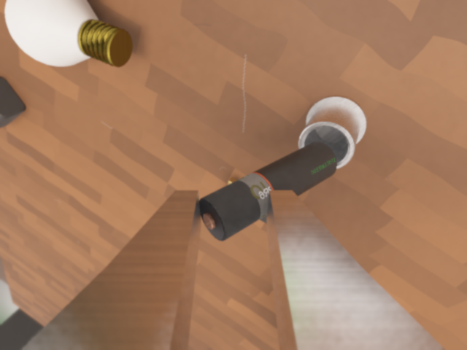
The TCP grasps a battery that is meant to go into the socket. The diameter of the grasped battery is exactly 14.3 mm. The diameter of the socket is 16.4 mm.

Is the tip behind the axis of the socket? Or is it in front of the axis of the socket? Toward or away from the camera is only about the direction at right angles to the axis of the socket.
Behind
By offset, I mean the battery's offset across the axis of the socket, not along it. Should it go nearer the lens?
Yes
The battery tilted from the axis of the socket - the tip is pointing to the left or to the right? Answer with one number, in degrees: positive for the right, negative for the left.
26.7
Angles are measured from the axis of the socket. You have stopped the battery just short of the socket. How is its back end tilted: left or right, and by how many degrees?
Left, 26.7°
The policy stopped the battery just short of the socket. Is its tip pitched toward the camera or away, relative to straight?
Its tip is pitched toward the camera.
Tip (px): (321, 159)
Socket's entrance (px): (325, 147)
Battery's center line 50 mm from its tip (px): (210, 220)
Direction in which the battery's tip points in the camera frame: [0.79, -0.38, 0.48]
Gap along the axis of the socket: 5.0 mm
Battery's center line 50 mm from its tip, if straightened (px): (281, 255)
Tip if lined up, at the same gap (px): (322, 153)
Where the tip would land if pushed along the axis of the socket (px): (324, 153)
